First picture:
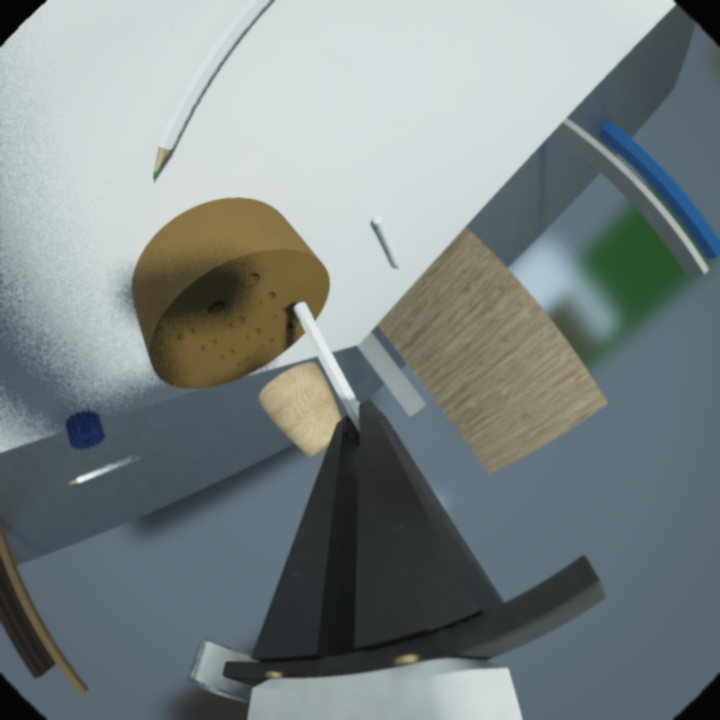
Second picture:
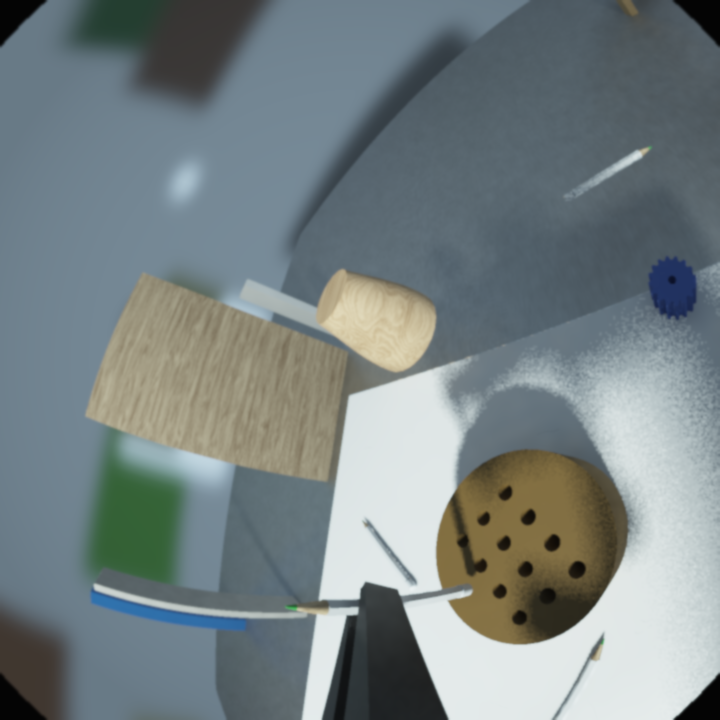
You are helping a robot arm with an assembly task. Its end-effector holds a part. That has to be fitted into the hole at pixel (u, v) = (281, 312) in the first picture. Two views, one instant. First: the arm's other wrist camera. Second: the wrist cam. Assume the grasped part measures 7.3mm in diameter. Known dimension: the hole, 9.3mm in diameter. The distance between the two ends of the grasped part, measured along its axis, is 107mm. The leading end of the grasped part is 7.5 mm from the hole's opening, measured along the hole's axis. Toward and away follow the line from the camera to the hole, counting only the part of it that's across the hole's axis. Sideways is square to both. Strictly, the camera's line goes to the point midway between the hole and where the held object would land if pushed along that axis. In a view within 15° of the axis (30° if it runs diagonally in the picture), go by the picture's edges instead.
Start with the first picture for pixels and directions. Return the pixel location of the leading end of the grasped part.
(299, 305)

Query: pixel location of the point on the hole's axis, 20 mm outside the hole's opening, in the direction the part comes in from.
(298, 339)

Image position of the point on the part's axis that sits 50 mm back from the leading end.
(342, 387)

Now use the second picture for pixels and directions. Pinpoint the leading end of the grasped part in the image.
(467, 589)

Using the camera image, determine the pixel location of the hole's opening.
(480, 565)

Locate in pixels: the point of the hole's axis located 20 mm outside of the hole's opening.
(459, 571)

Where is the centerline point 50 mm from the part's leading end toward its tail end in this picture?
(406, 601)

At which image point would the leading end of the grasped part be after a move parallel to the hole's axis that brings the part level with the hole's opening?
(475, 586)

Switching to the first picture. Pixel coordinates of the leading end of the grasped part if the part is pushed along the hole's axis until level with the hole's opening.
(292, 295)

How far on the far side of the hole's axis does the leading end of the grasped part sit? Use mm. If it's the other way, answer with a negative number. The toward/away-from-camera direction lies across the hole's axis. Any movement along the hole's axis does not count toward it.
-8.8

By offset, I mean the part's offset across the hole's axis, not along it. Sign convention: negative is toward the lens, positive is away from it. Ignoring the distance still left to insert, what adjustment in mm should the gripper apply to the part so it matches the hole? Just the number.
8.8

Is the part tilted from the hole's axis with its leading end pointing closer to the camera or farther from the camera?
Closer

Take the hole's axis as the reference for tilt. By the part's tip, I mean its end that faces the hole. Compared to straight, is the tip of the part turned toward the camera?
Yes

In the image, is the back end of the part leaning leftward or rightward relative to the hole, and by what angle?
Leftward, 7°

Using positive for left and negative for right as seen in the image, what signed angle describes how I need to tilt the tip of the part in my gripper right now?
7°

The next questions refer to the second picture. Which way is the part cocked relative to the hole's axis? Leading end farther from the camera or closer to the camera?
Farther

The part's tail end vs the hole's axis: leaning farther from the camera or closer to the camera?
Closer
